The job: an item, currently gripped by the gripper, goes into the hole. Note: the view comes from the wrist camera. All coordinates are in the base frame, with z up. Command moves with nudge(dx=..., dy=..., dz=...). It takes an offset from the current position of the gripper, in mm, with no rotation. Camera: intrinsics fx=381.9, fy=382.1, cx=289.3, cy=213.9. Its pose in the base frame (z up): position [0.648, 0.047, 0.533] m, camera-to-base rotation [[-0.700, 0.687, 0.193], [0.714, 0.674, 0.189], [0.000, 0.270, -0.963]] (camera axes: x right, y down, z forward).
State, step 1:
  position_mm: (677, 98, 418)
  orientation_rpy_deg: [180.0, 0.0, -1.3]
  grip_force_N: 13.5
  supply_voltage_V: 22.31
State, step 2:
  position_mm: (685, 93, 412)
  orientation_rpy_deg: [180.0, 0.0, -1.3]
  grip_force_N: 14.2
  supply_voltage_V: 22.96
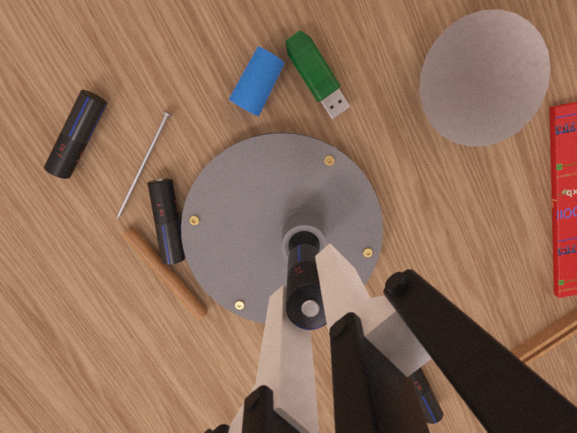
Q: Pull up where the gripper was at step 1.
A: (677, 98, 418)

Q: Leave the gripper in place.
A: nudge(dx=0, dy=0, dz=0)

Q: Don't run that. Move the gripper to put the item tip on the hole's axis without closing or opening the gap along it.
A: nudge(dx=5, dy=7, dz=0)
